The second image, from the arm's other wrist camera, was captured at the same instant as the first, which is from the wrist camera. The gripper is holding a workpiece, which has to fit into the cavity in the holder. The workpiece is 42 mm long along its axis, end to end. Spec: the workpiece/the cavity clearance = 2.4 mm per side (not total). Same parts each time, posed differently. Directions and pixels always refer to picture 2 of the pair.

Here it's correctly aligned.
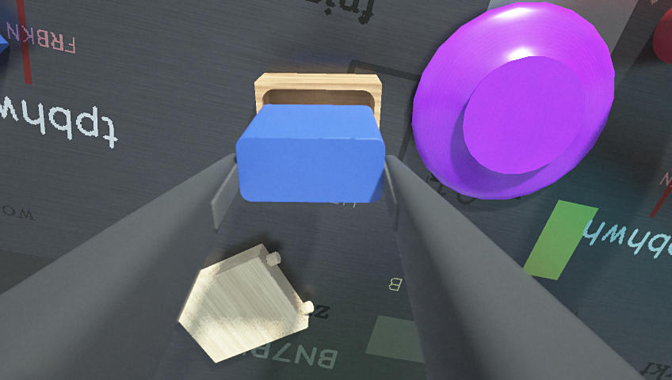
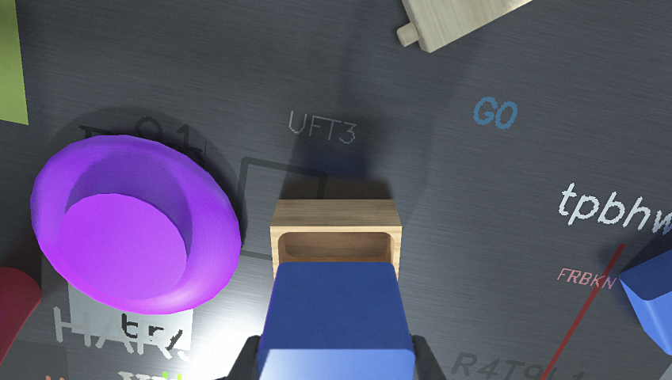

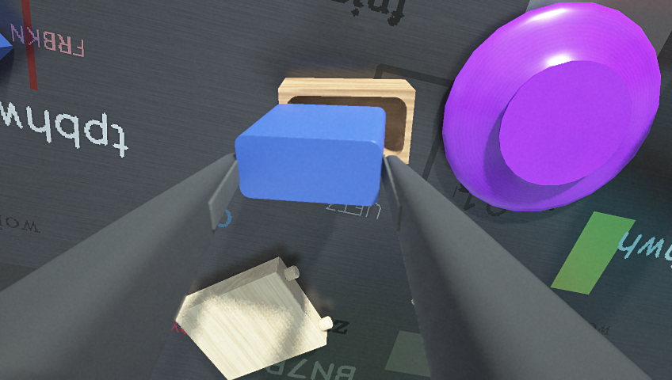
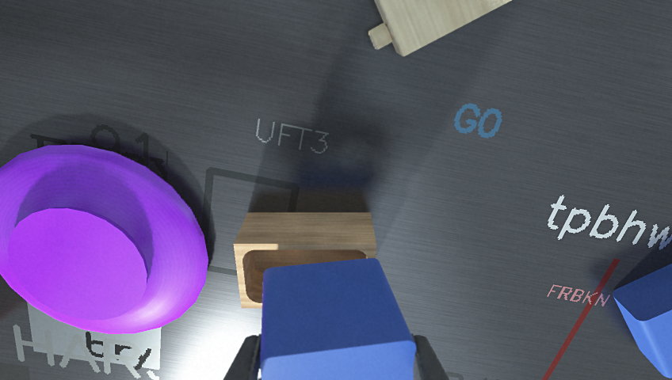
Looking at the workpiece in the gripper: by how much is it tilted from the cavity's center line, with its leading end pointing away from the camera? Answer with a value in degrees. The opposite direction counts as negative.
+0.8

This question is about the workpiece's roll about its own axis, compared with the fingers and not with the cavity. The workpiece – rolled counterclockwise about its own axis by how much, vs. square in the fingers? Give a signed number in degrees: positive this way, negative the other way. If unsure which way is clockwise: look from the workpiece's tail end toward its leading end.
+0.7

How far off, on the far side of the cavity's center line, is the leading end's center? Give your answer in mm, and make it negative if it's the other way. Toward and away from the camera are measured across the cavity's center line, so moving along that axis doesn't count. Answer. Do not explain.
-1

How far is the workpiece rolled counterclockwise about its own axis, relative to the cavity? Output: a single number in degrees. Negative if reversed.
+0.7

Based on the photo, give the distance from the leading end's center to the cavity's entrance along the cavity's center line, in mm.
5 mm
